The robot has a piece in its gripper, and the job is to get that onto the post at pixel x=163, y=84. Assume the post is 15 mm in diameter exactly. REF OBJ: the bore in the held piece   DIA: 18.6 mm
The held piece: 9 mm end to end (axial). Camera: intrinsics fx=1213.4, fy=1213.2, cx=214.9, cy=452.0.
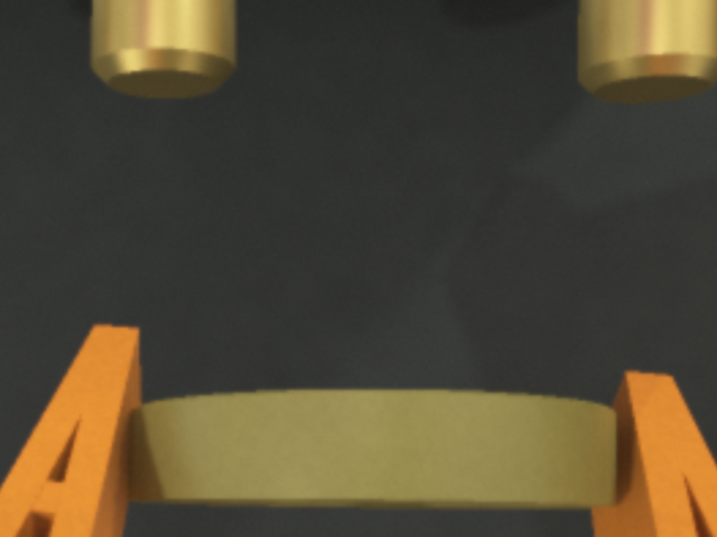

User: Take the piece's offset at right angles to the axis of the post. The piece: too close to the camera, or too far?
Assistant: Too close
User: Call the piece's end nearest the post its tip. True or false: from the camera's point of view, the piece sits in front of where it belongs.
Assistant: True
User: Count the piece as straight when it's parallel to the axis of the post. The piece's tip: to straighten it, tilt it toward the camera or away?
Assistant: Toward, by 6°.
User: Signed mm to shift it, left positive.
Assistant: 21.3 mm
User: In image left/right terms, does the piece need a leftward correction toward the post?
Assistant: Yes
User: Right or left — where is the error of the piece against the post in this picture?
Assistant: Right
